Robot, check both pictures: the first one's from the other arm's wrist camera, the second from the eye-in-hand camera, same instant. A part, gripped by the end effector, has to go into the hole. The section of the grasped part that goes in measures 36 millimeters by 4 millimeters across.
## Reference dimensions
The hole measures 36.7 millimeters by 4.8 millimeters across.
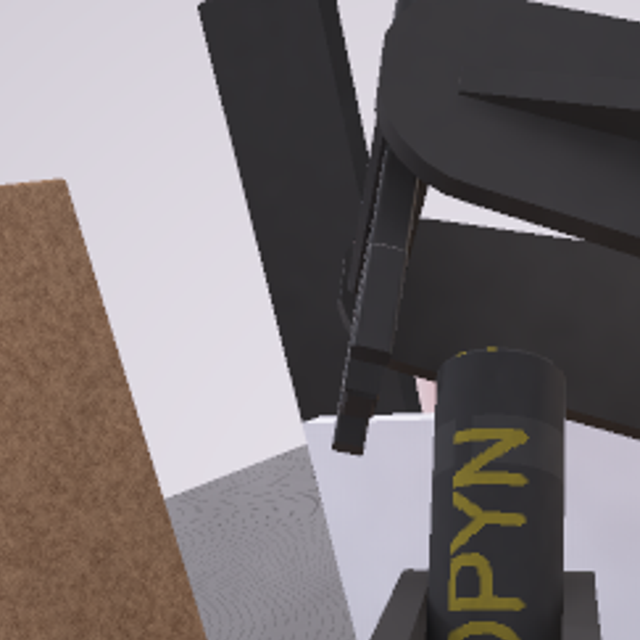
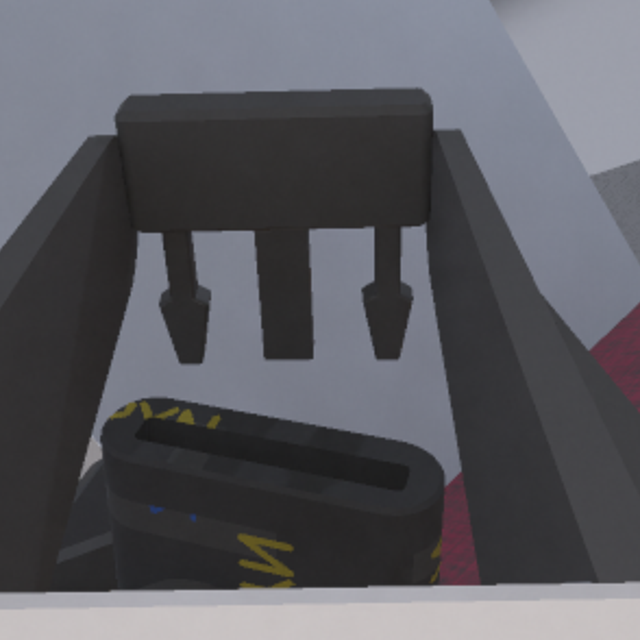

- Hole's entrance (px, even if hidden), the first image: [514, 439]
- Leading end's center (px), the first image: [358, 407]
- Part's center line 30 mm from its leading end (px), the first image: [395, 178]
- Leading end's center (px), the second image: [289, 353]
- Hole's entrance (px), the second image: [268, 452]
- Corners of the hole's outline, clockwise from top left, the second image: [148, 415], [411, 466], [404, 492], [132, 438]
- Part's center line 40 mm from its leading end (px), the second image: [274, 107]
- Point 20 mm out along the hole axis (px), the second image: [264, 320]
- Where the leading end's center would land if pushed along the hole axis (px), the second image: [289, 367]
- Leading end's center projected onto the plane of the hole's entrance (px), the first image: [356, 428]
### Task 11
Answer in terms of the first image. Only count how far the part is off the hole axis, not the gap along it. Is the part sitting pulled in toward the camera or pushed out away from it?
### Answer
Pulled in toward the camera, 0.7 mm.
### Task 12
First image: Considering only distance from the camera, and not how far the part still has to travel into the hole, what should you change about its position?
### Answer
Move it farther from the camera
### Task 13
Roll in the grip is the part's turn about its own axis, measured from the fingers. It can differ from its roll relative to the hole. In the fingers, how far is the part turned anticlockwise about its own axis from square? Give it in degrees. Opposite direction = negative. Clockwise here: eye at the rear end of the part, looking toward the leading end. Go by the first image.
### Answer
-1
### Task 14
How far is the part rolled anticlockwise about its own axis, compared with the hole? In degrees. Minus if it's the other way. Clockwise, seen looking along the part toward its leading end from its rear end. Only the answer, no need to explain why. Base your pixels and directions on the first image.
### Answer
15
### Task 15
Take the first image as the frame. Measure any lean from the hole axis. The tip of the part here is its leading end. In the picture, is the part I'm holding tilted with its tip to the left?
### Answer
Yes
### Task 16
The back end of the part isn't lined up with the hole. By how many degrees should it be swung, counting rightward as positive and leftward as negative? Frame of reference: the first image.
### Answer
-6°
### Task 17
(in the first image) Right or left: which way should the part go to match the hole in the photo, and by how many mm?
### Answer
Right, 18.3 mm
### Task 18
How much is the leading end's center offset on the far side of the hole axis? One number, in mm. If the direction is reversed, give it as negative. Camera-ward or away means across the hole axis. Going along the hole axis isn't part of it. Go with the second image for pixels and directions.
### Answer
18.1
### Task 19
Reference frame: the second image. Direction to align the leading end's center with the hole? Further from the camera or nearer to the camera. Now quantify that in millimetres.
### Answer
Nearer, 18.1 mm
